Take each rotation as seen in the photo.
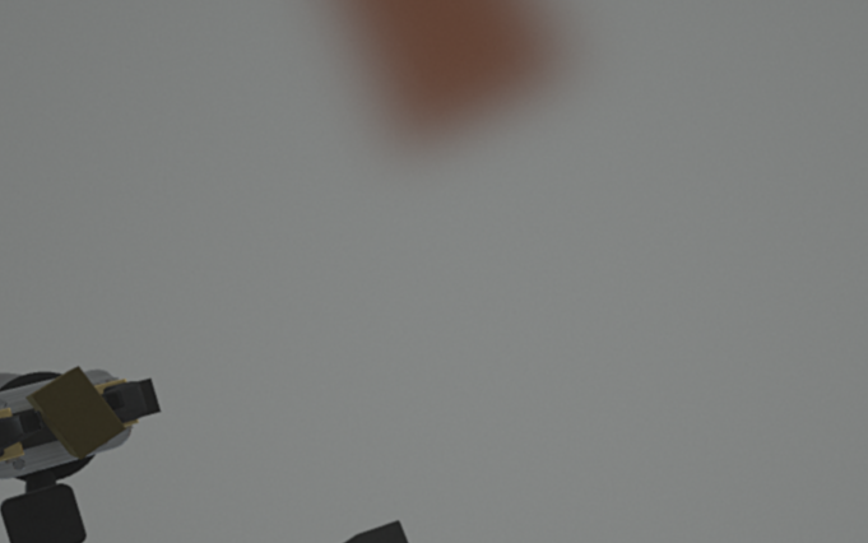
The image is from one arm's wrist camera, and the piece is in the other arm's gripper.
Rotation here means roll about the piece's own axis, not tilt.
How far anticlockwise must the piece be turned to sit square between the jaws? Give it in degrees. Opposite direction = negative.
-19
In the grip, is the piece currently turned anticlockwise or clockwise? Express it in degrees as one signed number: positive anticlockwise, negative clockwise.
19
